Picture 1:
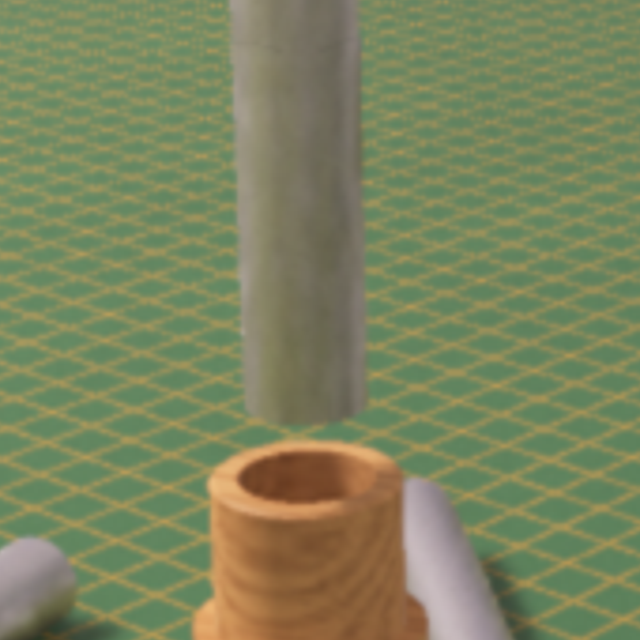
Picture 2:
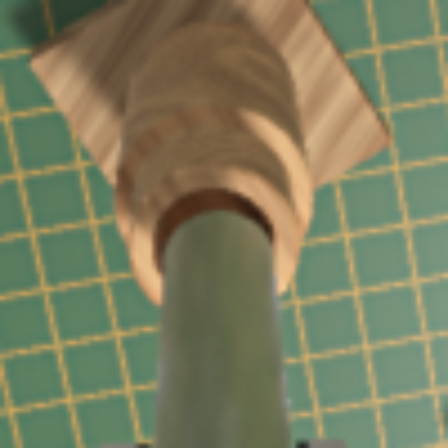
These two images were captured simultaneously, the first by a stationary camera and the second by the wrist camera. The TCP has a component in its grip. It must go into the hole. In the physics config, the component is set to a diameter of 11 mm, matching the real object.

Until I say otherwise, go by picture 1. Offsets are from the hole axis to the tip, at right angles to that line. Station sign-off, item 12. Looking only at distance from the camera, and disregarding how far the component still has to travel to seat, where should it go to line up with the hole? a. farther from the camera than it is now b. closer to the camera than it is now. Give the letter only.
a

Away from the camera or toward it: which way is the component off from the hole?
toward

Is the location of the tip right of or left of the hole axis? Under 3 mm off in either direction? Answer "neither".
neither
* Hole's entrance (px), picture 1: (307, 476)
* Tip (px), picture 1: (306, 403)
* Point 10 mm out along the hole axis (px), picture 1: (304, 372)
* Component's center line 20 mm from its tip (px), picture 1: (300, 189)
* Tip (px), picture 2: (219, 264)
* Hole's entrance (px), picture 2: (214, 246)
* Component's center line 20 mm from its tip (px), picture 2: (220, 344)
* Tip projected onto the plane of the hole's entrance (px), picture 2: (218, 237)
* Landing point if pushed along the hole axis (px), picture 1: (308, 480)
